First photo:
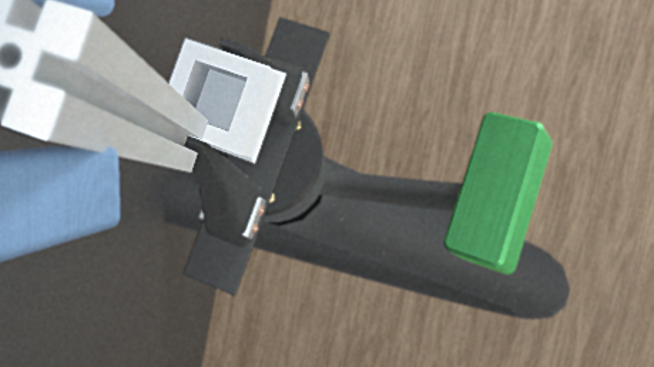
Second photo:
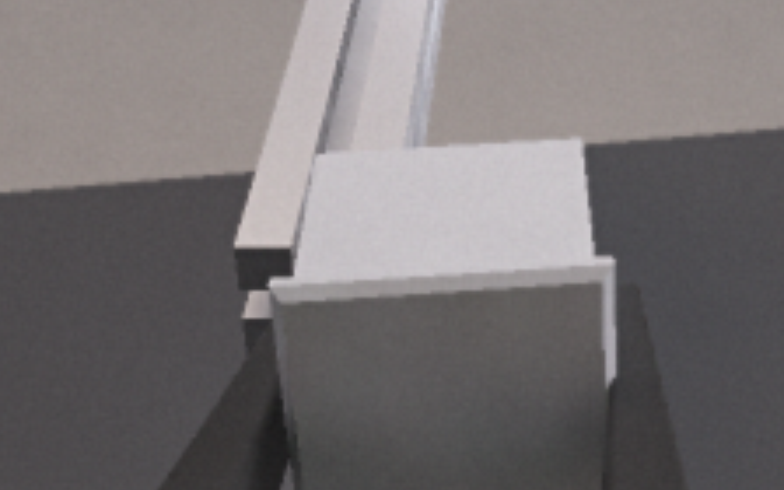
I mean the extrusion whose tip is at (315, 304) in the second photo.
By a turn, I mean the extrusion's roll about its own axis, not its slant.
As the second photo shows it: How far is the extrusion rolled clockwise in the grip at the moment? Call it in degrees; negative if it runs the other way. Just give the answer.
-20
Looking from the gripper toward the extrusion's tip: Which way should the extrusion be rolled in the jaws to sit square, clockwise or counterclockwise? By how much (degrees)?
counterclockwise, 20°
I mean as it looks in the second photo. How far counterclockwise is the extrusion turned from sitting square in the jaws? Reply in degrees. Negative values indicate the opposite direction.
20
